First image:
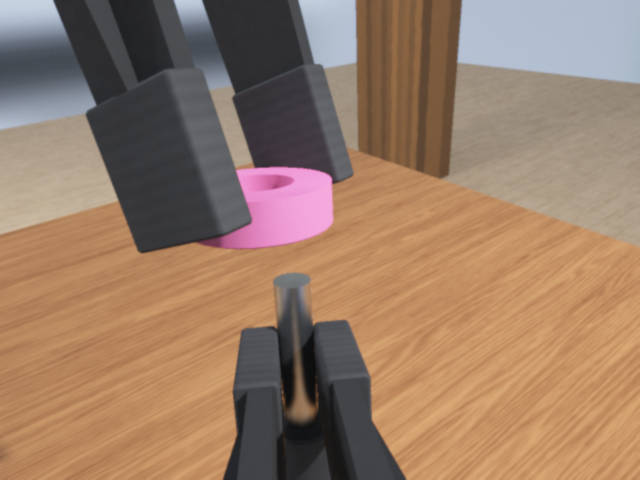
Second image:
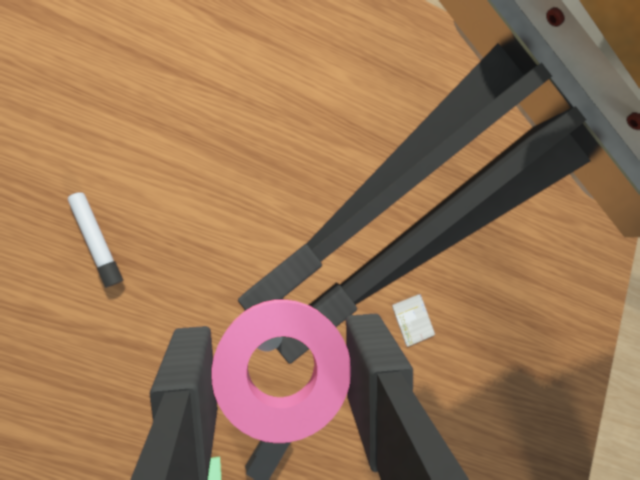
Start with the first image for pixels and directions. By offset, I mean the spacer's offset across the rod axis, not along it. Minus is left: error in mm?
-5.6 mm

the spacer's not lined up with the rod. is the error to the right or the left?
to the left
